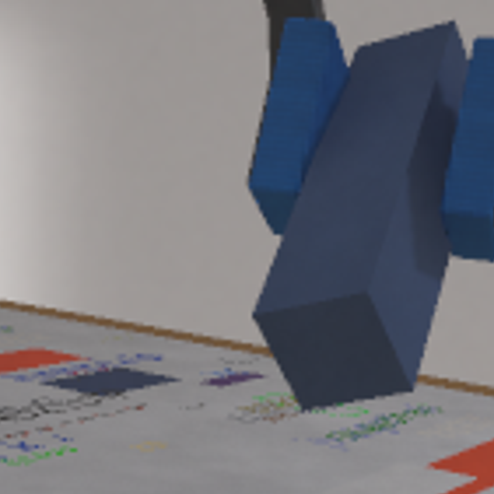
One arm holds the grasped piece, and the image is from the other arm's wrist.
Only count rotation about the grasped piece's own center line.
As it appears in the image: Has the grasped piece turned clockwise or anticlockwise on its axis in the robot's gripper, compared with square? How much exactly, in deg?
20° anticlockwise
